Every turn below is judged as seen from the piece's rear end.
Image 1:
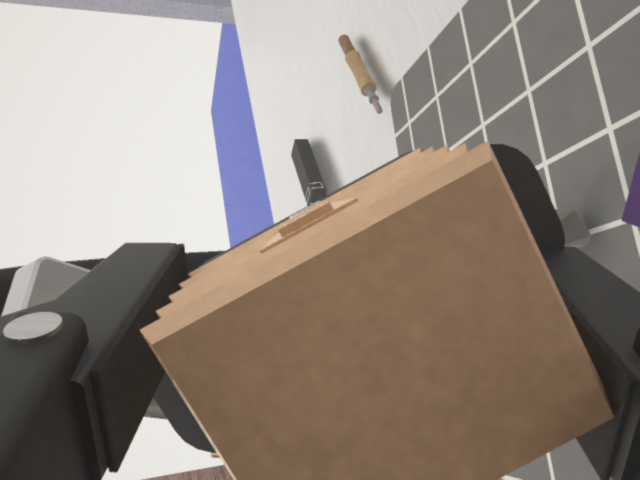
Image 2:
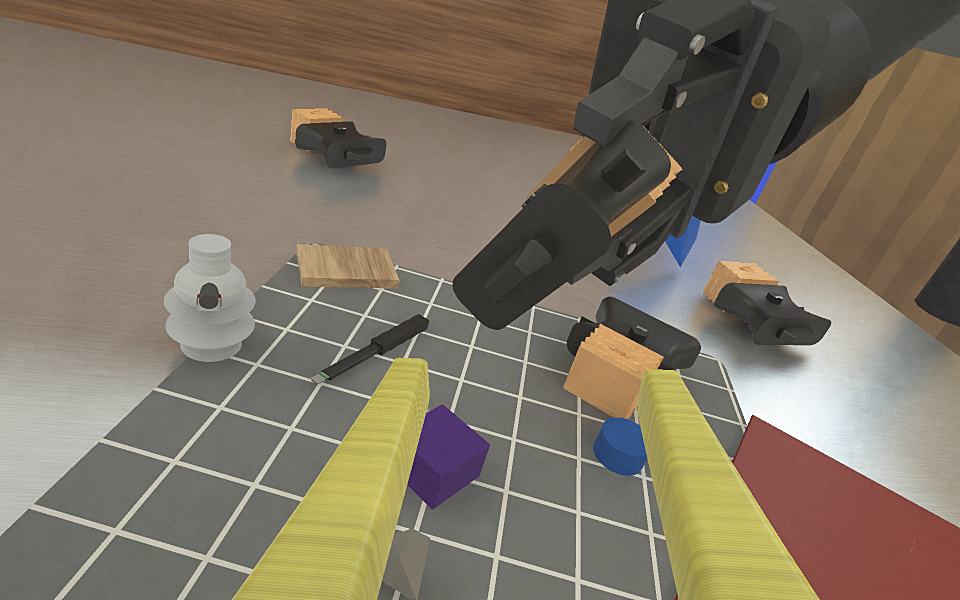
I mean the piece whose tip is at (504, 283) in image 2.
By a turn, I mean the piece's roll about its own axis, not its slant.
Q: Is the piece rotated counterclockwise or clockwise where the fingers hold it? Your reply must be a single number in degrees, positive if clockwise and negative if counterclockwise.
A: -29

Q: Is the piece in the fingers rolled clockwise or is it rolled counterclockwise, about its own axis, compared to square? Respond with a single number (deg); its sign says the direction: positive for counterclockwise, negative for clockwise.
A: +29

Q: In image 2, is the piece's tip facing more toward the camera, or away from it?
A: Toward
